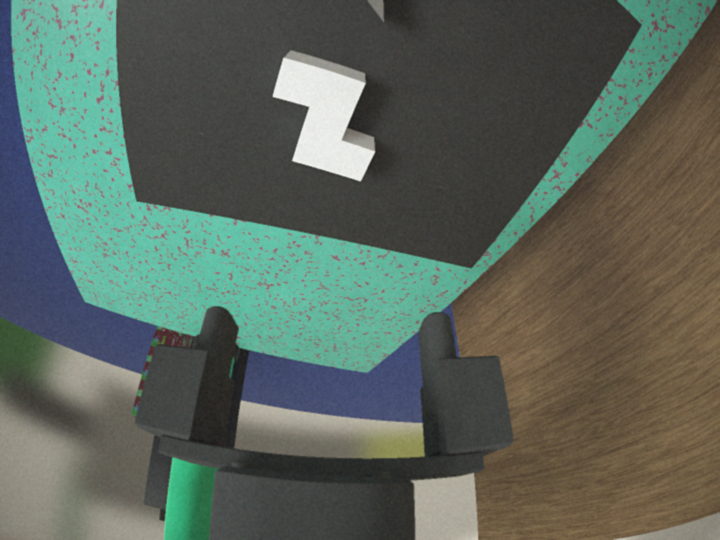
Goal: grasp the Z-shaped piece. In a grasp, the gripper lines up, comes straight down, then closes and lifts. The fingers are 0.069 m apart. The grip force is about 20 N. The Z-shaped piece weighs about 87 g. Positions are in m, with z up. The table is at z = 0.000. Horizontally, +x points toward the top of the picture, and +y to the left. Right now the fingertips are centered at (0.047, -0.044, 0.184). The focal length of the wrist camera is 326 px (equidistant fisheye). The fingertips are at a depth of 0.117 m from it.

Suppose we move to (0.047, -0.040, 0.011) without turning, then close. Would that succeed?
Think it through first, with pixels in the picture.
Open fingertips: (293, 117) and (384, 118)
Their height above the table: 0.011 m
Way in: clear.
The fingers overlap it by 0.013 m from their tips.
Width at the pads: 0.033 m
Once gripped, the pads press on it about 15° from head-on.
Weight: about 87 g
Center of mass: (327, 117), 0.000 m horizontally from the middle of where it's gripped
The pads can hold that.
Answer: Yes

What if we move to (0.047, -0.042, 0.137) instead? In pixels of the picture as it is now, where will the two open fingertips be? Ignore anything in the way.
(255, 229) and (404, 232)

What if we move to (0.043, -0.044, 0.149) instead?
(256, 255) and (410, 258)
